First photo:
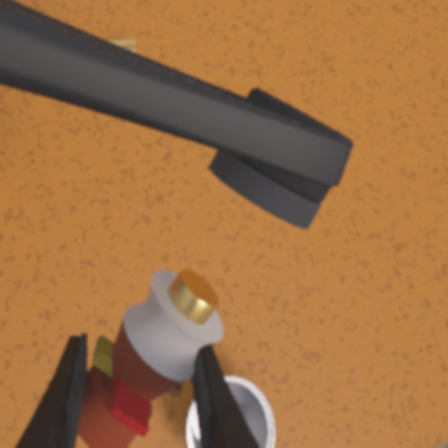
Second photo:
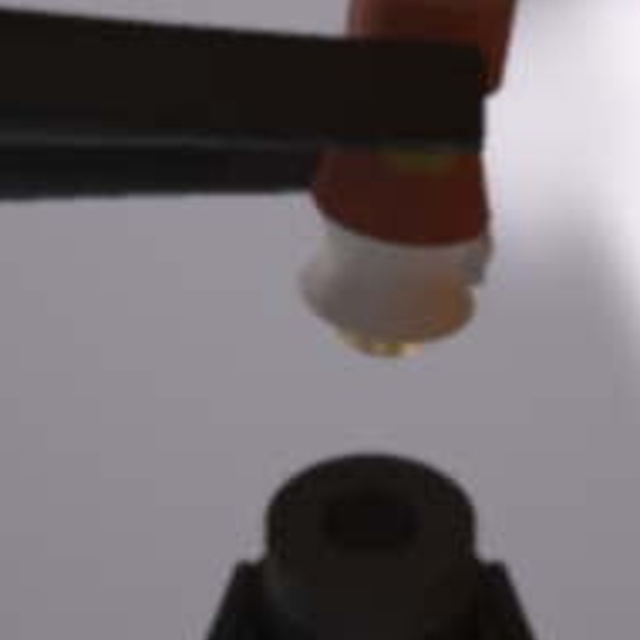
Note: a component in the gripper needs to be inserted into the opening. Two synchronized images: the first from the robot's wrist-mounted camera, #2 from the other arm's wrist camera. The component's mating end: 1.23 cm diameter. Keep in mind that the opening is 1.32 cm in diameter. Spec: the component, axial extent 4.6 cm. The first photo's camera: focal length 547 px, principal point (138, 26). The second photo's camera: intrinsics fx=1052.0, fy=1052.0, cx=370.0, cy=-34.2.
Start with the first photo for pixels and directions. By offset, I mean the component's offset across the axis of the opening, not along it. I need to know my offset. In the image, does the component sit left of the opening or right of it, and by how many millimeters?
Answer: Left of it, 1.5 mm
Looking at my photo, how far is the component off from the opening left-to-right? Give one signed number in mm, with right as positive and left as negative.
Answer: -1.5 mm
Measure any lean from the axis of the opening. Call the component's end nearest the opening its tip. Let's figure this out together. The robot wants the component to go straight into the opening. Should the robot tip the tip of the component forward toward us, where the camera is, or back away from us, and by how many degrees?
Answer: Back away from us, 6 degrees.
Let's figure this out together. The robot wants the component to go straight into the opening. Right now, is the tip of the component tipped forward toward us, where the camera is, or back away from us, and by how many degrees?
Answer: Forward toward us, 6 degrees.
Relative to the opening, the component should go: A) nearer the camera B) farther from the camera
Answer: A
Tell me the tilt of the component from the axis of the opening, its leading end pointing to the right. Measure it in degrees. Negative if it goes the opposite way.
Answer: 8
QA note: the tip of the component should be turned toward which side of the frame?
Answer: Left
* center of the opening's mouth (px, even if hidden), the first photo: (257, 196)
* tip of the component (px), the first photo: (200, 287)
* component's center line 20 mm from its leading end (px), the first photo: (155, 345)
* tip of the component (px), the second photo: (380, 329)
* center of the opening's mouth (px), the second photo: (370, 518)
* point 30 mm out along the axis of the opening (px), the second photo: (370, 305)
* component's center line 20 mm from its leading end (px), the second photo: (403, 186)
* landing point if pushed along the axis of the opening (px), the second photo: (379, 524)
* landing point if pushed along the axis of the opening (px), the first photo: (251, 192)
